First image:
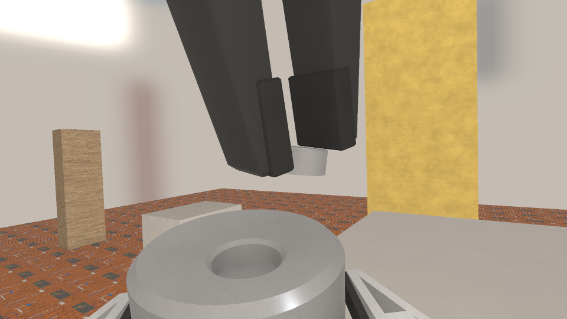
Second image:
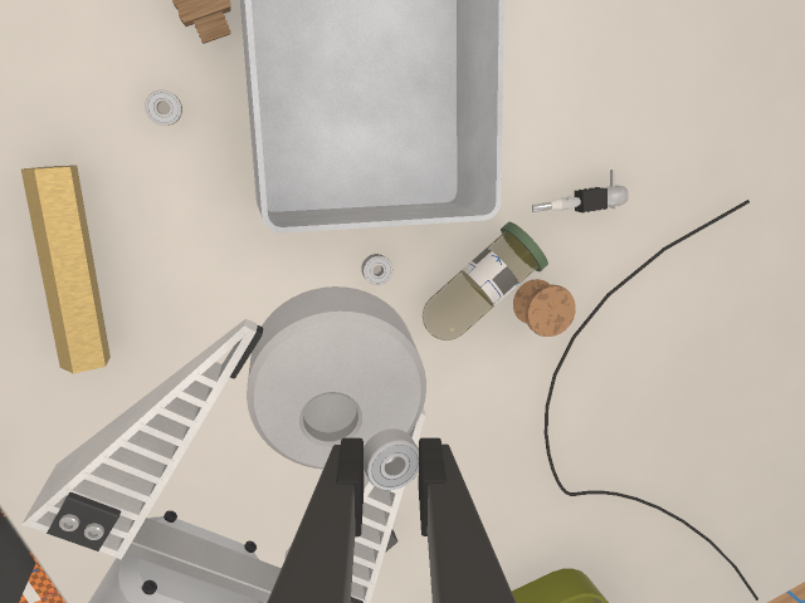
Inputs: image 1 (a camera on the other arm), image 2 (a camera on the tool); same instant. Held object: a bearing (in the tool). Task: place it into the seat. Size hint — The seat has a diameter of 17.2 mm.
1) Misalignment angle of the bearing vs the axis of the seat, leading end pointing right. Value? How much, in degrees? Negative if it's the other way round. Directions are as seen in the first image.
-8

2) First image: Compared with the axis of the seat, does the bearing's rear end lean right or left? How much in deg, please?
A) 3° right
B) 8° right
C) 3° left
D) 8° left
B

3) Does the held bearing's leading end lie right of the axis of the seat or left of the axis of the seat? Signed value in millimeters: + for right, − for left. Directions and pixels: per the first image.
13.0

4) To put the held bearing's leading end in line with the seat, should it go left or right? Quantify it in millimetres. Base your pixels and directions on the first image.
13.0 mm left

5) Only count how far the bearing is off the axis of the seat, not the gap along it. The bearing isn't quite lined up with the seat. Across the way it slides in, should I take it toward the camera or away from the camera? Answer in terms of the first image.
toward

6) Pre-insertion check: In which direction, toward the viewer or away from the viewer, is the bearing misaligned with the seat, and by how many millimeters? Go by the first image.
Away from the viewer, 7.7 mm

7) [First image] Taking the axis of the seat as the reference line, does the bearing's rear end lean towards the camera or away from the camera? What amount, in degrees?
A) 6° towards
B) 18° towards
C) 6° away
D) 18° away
C

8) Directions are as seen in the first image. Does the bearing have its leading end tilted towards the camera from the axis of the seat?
yes
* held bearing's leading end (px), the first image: (294, 171)
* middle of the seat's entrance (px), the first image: (246, 255)
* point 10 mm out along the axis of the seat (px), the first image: (243, 216)
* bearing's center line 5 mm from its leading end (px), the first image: (296, 152)
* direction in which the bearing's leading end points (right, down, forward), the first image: [-0.10, 0.99, 0.07]
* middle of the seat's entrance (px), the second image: (331, 419)
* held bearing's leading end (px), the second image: (388, 453)
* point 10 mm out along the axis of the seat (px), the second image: (333, 437)
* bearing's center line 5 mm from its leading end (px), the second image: (393, 463)
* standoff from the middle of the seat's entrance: 18.8 mm
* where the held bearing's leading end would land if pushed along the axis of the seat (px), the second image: (379, 419)
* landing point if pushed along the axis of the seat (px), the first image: (296, 238)

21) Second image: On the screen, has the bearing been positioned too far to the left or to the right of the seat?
It has been positioned too far to the right.

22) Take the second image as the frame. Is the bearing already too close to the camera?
No

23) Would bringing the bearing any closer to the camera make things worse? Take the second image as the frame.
No
